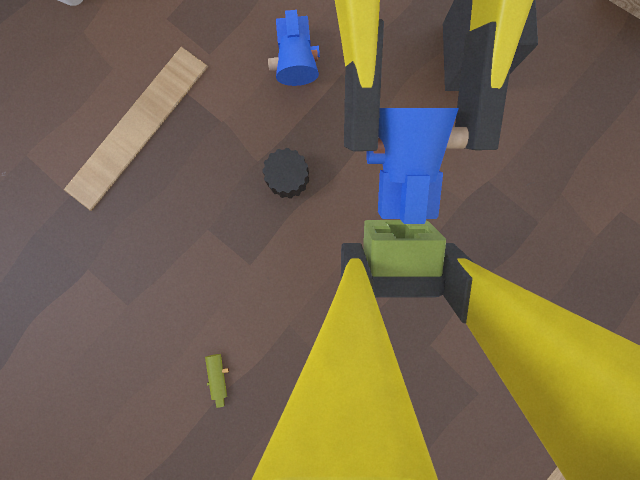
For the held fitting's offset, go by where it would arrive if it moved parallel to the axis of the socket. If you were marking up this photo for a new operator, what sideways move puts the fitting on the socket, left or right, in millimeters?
Left, 1.5 mm

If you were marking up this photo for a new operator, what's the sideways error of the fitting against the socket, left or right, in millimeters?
Right, 1.5 mm

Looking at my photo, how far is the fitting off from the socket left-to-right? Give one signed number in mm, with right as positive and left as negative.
+1.5 mm

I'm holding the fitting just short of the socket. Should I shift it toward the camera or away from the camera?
I should shift it away from the camera.
